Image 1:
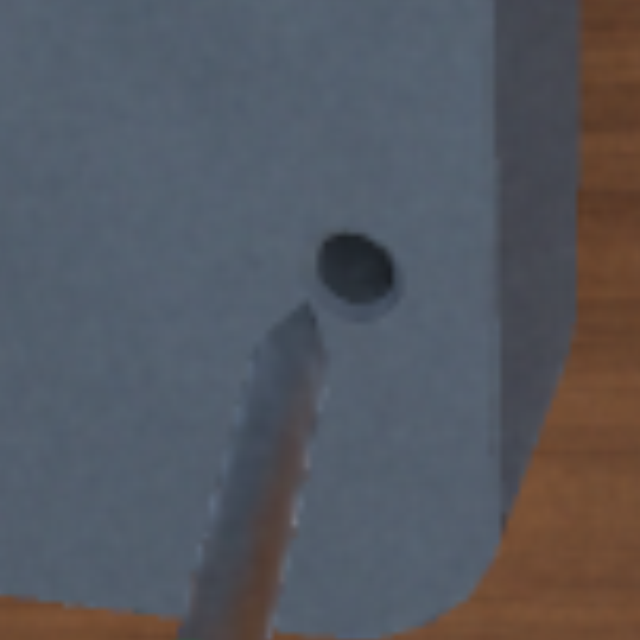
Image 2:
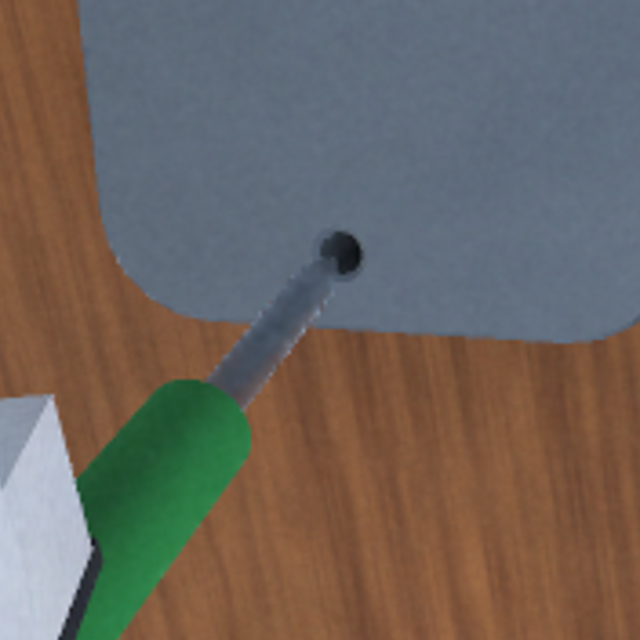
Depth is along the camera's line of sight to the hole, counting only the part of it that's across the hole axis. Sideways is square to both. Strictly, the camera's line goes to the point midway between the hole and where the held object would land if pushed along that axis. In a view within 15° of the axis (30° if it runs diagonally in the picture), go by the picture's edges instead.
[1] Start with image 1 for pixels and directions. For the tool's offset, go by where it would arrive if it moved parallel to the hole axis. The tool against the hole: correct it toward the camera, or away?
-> away

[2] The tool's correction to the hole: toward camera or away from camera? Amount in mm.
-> Away from camera, 1 mm.

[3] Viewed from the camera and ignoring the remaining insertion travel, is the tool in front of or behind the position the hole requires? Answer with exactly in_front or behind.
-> in_front

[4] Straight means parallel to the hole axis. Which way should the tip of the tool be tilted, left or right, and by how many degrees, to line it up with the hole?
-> Right, 7 degrees

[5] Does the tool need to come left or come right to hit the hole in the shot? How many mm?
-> Right, 1 mm
